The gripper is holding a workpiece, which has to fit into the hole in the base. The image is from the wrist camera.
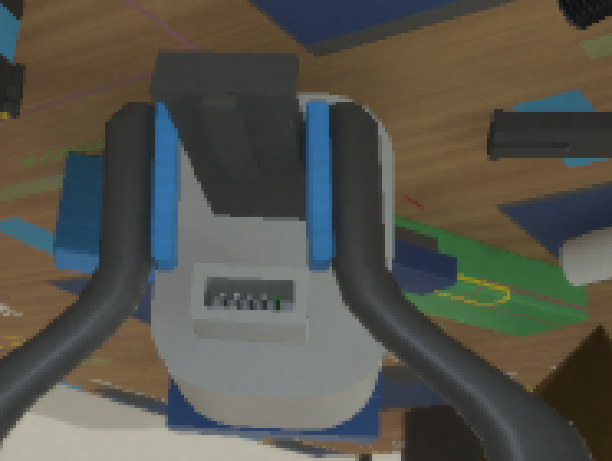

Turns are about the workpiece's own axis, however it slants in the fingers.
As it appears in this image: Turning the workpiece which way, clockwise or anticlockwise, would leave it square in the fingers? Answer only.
Anticlockwise

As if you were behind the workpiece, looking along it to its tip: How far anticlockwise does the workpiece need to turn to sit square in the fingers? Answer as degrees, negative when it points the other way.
8
